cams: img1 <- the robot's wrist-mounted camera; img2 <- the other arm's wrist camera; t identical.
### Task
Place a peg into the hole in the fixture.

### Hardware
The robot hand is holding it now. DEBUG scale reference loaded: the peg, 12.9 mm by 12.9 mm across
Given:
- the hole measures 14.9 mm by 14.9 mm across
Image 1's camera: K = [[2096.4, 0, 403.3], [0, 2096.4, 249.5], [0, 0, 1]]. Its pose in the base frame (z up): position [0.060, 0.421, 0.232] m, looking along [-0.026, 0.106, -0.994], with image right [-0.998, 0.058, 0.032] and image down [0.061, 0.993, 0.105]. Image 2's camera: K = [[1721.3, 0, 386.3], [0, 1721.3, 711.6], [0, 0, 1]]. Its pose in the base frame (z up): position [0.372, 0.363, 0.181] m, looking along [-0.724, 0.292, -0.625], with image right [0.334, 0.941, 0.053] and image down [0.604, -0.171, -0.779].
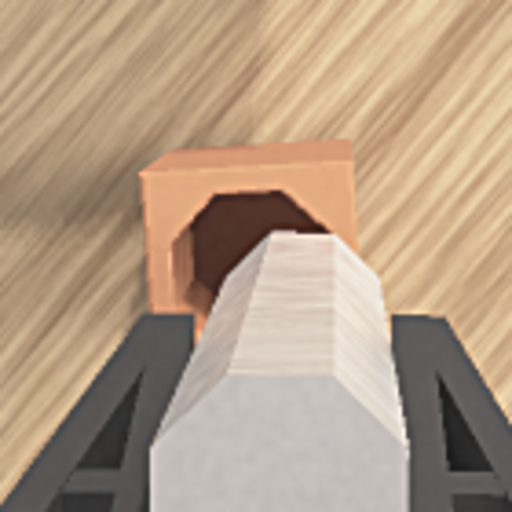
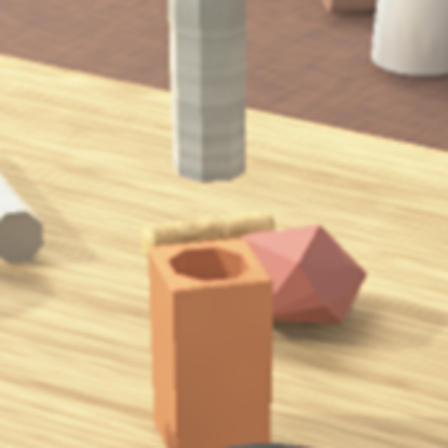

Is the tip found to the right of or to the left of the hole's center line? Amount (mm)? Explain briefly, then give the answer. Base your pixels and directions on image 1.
Tip at x=302, y=308, hole at x=252, y=272
Gap along the axis ≈ 16.6 mm
Pushed straight in, it lands at x=305, y=285
Its miss has a component of 52.7 px to the right
Scale that way ≈ 10.8 px/mm
Offset = 52.7 / 10.8 = 4.9 mm
So: 4.9 mm right
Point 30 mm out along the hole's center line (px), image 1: x=237, y=316
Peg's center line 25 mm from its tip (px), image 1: x=297, y=354
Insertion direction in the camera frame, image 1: [-0.03, -0.10, 0.99]
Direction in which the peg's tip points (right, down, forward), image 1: [-0.03, -0.10, 0.99]
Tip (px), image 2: x=209, y=169
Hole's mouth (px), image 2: x=209, y=263
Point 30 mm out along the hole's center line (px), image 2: x=207, y=107
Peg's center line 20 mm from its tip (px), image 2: x=208, y=61
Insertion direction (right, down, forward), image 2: [-0.05, 0.78, 0.63]
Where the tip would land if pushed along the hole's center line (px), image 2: x=210, y=252

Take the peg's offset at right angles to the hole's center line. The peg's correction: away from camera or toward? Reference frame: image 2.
Toward the camera.

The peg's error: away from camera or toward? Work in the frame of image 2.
Away from the camera.
